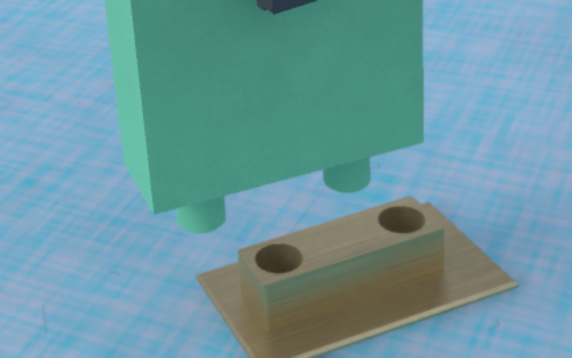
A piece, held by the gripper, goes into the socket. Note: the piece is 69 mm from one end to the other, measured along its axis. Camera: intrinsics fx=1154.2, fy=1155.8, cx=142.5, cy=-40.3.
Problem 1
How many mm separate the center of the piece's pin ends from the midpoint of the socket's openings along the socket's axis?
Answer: 26.1 mm
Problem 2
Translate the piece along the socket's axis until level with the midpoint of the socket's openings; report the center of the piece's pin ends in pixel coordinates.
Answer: [283, 315]
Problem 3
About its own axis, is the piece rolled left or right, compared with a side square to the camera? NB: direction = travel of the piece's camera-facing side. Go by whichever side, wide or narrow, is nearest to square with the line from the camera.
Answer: Right
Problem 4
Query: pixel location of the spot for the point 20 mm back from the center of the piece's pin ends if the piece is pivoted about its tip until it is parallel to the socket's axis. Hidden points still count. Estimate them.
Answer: [269, 105]
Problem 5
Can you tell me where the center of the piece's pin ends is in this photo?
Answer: [275, 200]
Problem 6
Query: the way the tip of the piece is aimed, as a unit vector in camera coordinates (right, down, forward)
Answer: [0.10, 0.92, 0.37]
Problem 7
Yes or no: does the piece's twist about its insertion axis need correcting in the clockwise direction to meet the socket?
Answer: No
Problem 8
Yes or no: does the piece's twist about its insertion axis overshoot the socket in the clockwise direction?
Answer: Yes
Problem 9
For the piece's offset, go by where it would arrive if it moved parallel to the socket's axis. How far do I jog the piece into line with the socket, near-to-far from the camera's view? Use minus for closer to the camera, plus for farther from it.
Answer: +23.8 mm
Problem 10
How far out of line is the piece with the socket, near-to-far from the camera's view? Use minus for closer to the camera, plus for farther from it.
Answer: -23.8 mm
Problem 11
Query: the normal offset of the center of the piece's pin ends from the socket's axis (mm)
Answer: 26.8
